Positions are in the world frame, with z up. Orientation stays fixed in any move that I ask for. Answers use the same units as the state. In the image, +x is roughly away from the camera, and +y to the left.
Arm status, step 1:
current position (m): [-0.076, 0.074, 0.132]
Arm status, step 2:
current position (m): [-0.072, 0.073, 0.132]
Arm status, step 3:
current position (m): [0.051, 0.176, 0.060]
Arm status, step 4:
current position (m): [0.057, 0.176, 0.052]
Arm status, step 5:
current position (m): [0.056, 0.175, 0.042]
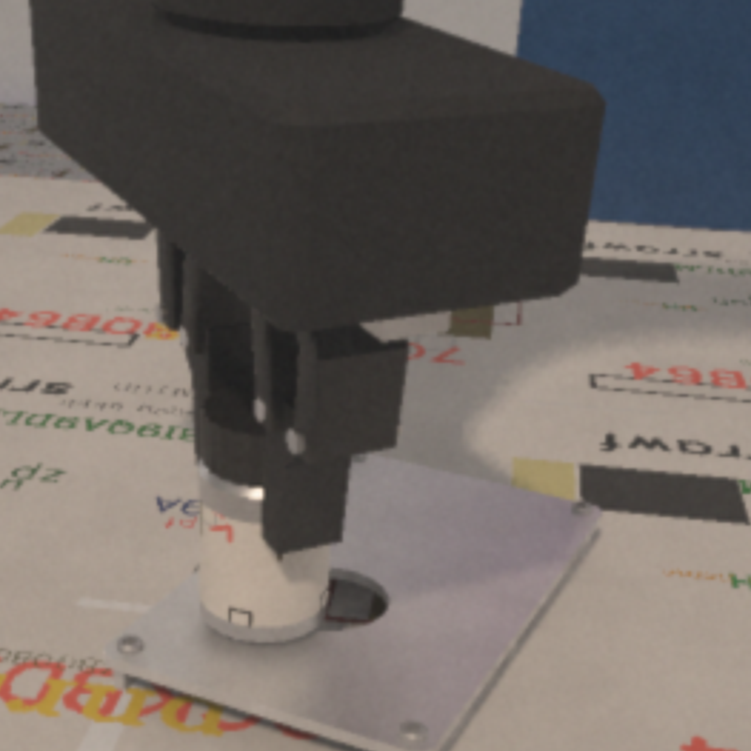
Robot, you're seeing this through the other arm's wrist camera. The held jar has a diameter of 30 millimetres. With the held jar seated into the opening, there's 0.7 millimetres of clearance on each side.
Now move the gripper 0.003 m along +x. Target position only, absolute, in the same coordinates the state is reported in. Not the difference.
[0.059, 0.175, 0.042]
